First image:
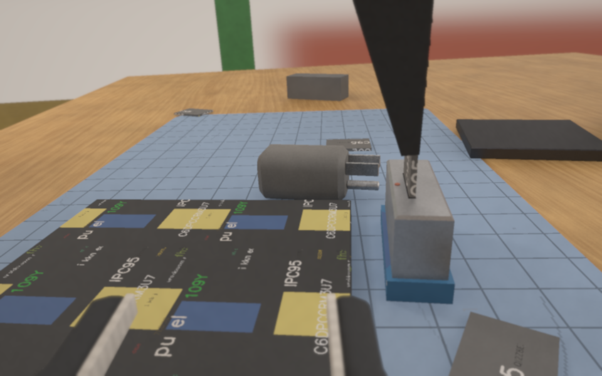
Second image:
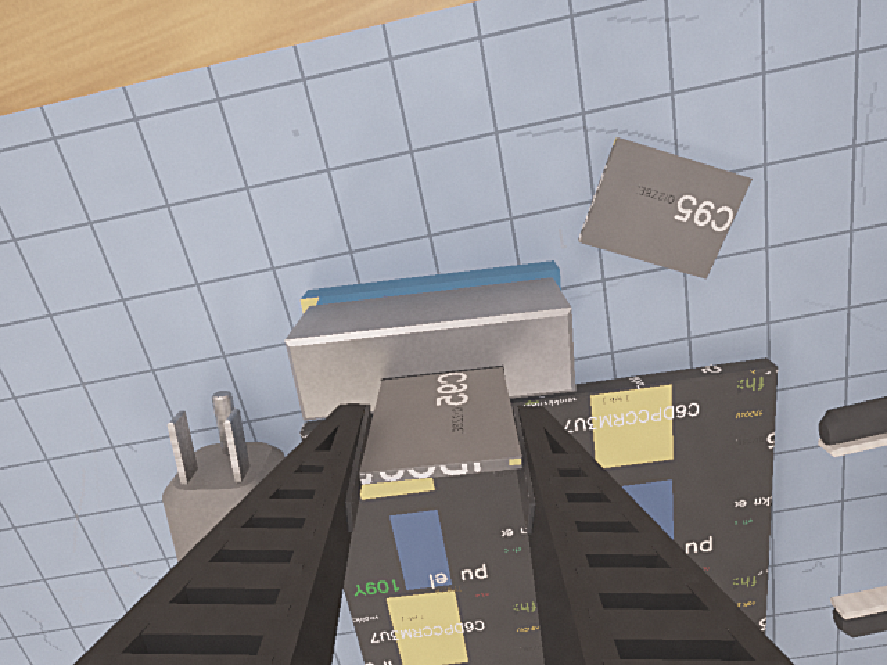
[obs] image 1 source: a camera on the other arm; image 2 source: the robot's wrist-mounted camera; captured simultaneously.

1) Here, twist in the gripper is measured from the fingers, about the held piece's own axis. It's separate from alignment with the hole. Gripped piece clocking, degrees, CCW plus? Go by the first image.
+8°
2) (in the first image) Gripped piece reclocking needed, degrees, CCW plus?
-8°
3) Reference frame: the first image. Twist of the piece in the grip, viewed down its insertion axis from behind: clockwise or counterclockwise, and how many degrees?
Counterclockwise 8°
